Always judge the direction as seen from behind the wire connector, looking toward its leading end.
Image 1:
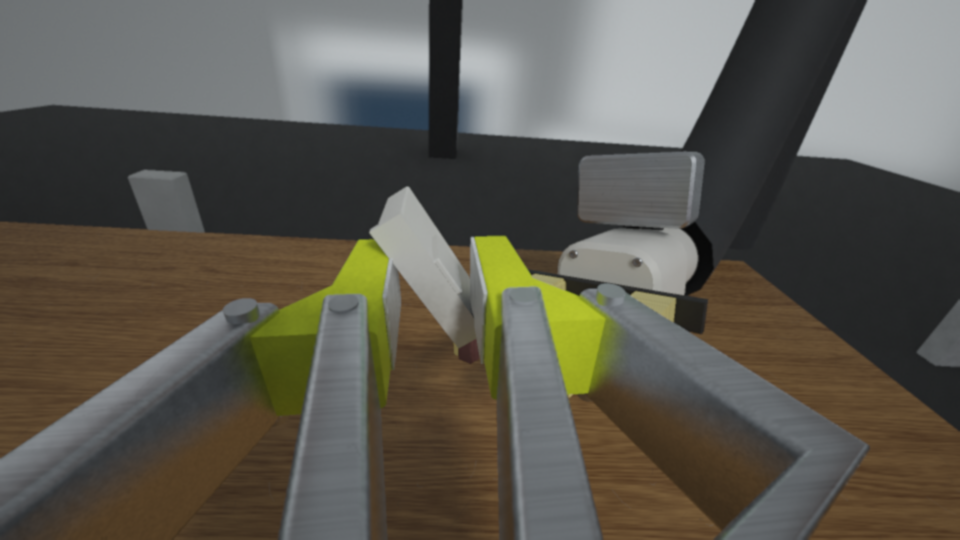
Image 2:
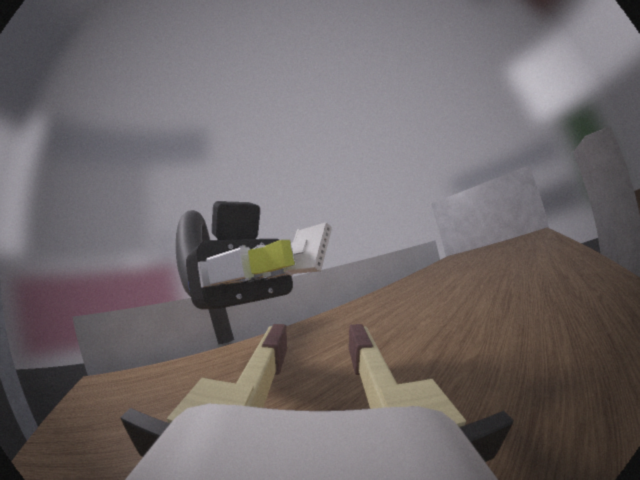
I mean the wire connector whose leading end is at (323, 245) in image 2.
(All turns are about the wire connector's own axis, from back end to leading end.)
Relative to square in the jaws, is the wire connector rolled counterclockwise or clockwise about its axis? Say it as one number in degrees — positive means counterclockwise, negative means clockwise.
+31
